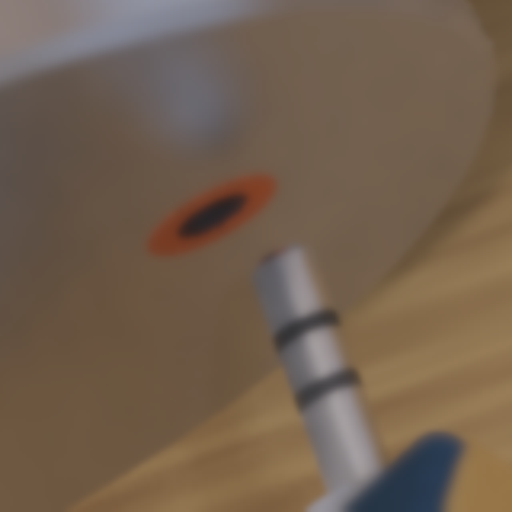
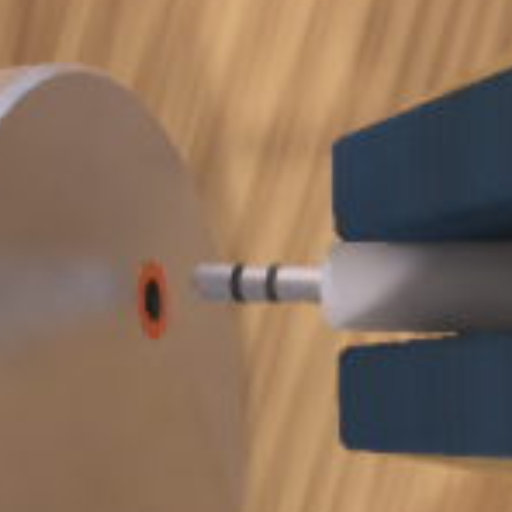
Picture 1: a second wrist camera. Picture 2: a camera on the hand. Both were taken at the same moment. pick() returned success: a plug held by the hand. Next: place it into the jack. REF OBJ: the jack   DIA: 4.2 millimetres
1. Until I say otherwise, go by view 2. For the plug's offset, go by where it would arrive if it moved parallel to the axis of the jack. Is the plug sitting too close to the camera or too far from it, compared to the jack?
Too far

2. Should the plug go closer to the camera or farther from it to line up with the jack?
Closer

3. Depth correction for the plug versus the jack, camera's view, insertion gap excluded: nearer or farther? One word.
nearer

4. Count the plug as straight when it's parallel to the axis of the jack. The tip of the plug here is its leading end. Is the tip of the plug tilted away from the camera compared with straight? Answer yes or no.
yes

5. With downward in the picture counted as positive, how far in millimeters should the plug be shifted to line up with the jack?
+1.5 mm

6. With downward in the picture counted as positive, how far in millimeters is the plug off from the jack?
-1.5 mm

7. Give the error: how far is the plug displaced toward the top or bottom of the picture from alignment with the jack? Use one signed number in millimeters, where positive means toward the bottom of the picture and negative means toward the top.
-1.5 mm

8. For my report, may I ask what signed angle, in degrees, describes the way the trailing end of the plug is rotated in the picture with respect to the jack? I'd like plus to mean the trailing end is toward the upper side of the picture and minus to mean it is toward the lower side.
-4°

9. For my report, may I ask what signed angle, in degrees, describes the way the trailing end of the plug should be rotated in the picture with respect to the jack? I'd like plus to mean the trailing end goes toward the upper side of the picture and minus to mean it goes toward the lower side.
+4°

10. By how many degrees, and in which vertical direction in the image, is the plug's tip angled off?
4° up
